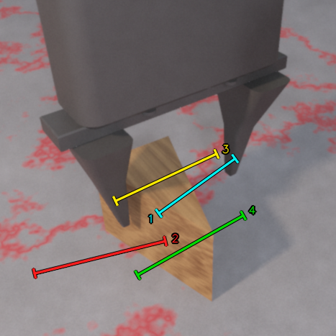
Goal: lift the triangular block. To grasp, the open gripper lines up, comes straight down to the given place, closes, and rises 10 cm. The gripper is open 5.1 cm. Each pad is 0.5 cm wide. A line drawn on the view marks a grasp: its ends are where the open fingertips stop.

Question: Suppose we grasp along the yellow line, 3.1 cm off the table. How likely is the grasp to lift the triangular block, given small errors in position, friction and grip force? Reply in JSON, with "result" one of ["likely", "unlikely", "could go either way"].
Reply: {"result": "likely"}
